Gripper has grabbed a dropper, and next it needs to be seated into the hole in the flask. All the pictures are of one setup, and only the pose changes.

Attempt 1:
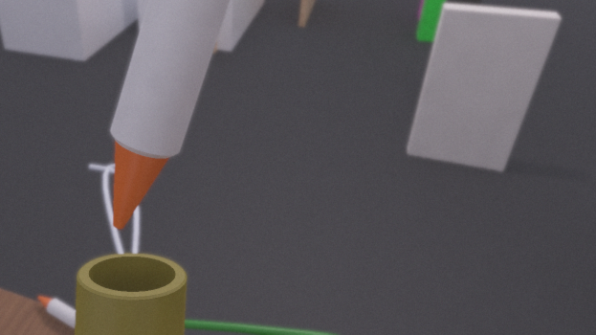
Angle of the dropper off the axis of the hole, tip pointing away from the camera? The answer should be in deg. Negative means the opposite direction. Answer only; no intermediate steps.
12
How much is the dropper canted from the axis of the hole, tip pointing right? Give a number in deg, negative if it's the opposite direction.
-14
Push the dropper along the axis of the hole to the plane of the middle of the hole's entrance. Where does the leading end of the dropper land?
(115,291)
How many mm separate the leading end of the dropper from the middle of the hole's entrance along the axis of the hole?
11.7 mm

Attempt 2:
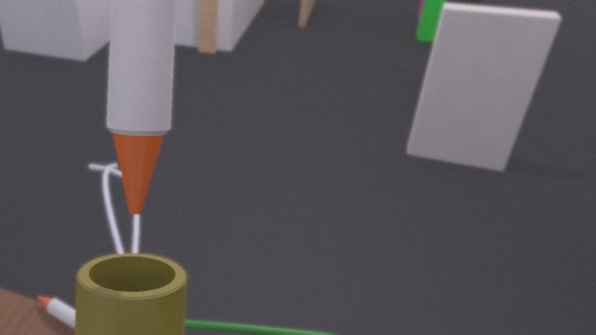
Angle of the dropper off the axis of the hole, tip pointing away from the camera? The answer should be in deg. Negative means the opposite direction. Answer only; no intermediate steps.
0
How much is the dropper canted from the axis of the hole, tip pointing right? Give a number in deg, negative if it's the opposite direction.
0
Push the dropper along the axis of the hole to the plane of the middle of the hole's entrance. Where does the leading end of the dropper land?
(132,272)
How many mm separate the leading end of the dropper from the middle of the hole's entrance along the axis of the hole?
11.6 mm

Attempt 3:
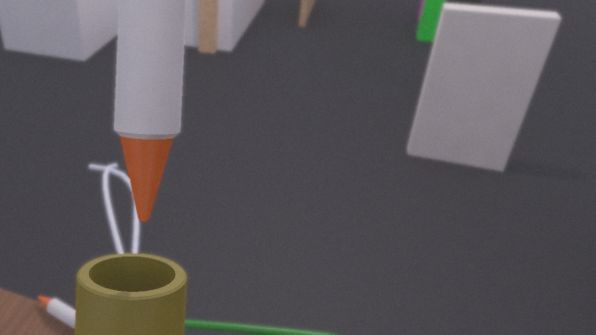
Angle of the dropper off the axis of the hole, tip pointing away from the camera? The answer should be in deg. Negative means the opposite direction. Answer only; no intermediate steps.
0
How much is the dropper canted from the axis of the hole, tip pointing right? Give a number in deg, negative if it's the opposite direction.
0
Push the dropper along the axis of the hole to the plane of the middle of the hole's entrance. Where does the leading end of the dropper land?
(140,280)
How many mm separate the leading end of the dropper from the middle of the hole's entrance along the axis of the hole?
11.5 mm

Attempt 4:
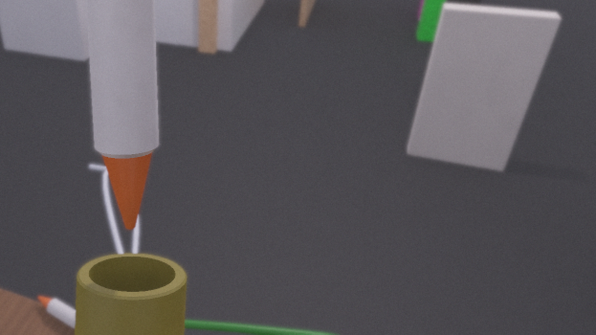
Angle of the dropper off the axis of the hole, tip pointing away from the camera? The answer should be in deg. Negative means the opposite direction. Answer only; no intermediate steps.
8
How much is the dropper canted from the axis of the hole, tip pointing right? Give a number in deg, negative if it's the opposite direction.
5
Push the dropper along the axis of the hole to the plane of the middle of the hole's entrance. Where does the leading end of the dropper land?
(128,269)
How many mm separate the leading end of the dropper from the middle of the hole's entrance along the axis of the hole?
8.3 mm

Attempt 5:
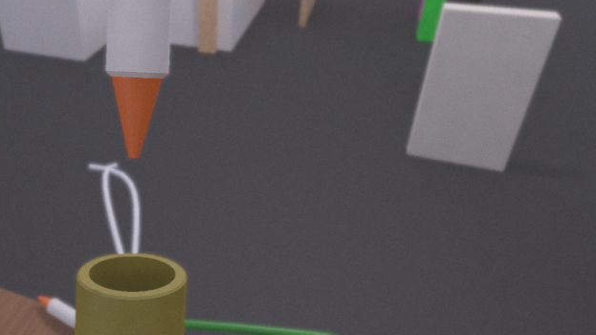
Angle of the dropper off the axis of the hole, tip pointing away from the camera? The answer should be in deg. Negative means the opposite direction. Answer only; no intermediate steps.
0
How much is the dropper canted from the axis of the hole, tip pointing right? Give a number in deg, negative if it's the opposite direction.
0
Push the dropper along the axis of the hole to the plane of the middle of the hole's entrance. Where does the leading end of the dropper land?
(129,268)
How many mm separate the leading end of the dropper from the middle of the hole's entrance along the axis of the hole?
22.1 mm
